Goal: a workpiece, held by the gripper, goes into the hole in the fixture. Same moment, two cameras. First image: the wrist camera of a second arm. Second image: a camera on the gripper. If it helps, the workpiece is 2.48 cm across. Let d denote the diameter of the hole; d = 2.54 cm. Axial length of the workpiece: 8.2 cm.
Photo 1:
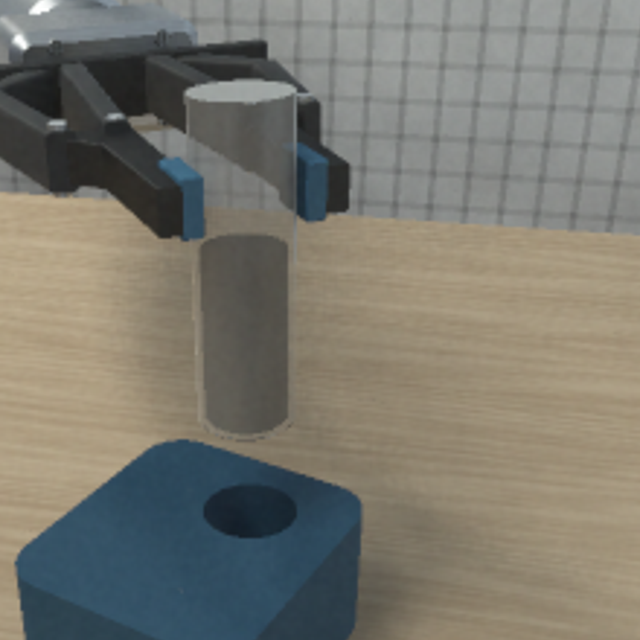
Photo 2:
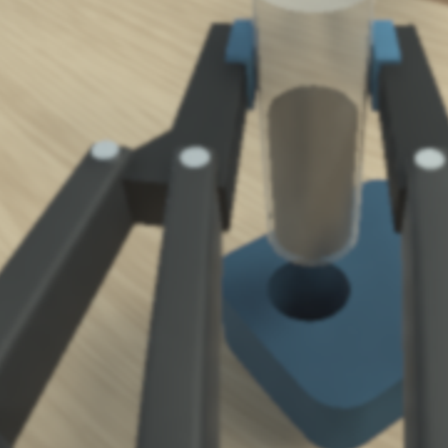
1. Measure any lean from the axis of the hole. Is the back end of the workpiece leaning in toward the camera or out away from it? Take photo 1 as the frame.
away
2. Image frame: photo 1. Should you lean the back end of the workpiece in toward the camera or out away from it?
toward
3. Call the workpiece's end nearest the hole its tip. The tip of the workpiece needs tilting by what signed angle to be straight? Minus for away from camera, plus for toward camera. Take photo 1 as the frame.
-3°
